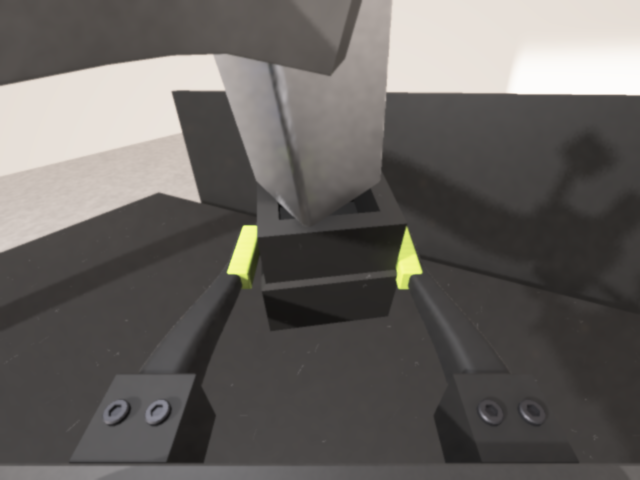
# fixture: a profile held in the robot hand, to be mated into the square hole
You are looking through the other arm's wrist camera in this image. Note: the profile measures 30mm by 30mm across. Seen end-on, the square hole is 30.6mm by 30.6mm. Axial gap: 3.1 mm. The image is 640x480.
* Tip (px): [316, 178]
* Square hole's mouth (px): [323, 185]
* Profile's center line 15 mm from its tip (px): [310, 138]
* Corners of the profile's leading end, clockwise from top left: [253, 178], [324, 138], [383, 179], [307, 229]
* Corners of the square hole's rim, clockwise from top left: [274, 164], [358, 158], [380, 211], [278, 220]
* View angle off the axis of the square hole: 55 degrees
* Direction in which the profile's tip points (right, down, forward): [0.08, 0.60, 0.79]
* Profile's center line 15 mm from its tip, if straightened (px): [316, 134]
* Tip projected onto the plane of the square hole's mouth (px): [316, 186]

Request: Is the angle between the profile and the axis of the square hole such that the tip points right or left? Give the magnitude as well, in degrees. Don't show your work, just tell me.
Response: 6 degrees right

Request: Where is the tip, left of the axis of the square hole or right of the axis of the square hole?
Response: Left

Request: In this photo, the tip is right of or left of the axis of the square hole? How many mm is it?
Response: 2.2 mm left

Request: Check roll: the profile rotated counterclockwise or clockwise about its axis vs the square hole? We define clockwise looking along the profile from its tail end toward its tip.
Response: Counterclockwise

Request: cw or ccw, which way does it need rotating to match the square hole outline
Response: cw

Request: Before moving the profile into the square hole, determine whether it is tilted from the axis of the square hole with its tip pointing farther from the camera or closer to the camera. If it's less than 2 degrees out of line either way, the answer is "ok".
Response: Farther

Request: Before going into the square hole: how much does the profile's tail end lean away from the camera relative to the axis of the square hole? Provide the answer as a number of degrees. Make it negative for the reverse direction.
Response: -8
